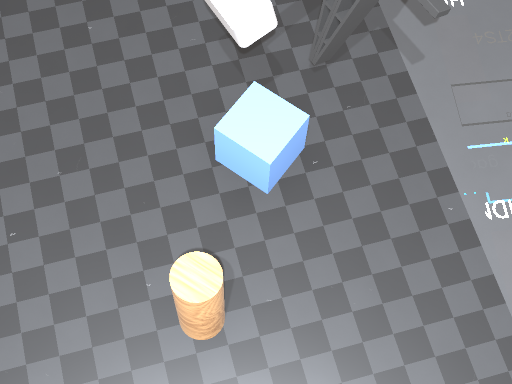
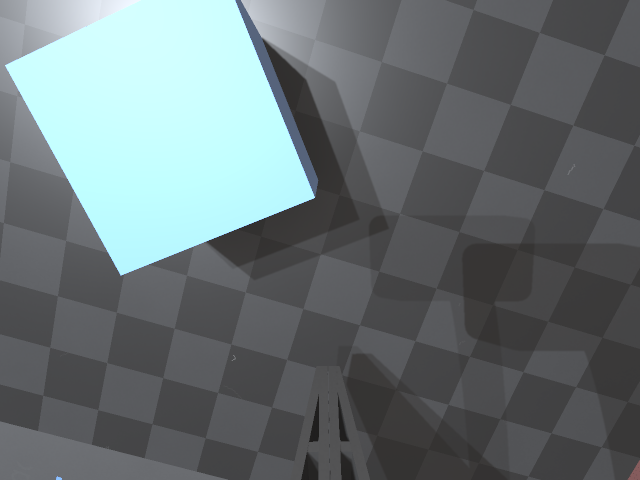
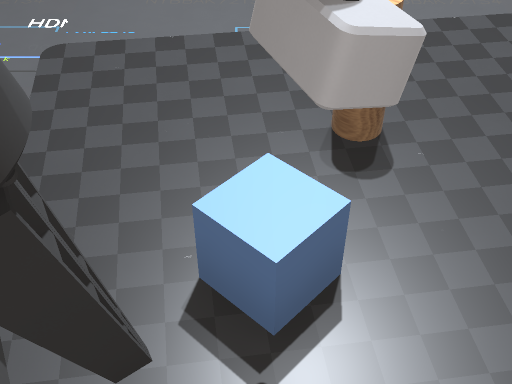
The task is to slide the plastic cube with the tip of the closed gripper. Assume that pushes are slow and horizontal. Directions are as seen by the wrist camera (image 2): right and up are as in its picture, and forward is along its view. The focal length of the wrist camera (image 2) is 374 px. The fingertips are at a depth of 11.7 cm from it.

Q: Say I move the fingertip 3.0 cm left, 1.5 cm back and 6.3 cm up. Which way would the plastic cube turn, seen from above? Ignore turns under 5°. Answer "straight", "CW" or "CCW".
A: straight
